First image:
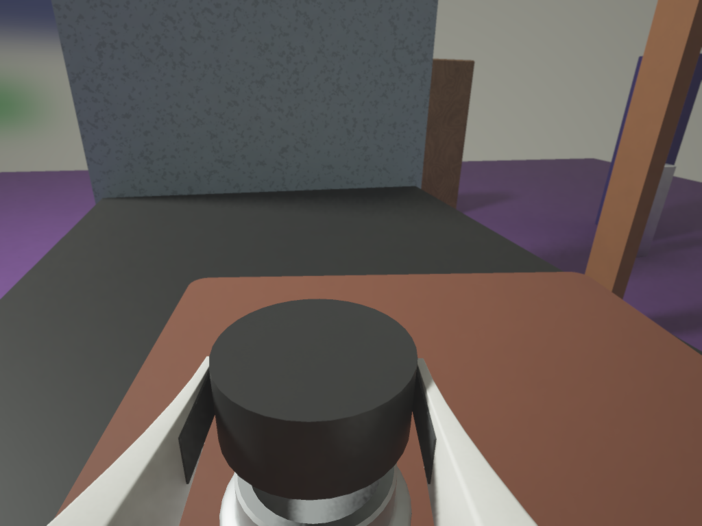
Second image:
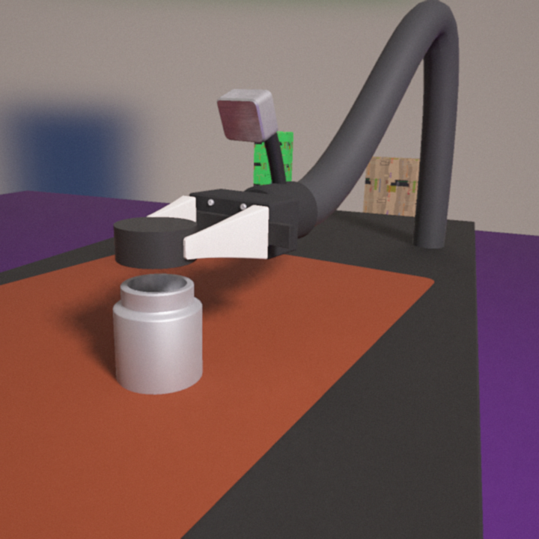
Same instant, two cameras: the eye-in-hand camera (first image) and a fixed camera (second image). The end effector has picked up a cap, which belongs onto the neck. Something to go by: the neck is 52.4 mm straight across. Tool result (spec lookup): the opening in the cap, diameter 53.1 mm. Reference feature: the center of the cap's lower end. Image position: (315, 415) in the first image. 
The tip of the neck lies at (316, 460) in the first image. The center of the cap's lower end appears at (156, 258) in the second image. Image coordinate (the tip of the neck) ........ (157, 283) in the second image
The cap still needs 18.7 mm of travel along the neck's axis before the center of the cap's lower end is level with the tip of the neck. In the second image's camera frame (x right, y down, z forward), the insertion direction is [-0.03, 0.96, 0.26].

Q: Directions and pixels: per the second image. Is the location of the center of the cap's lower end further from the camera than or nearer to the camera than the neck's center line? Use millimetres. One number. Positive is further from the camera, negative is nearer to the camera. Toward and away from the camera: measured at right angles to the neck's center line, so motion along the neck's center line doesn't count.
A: 0

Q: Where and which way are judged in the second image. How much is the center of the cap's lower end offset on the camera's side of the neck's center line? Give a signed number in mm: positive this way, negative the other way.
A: 0

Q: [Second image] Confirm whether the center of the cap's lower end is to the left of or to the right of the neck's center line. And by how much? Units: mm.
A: 0 mm
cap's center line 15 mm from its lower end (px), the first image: (315, 376)
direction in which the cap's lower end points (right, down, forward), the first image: [-0.03, 0.92, 0.40]
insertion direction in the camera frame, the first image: [-0.03, 0.92, 0.40]
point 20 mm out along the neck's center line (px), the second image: (156, 256)
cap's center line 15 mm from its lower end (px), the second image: (156, 238)
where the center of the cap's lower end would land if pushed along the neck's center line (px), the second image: (157, 283)
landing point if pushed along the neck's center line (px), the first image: (316, 460)
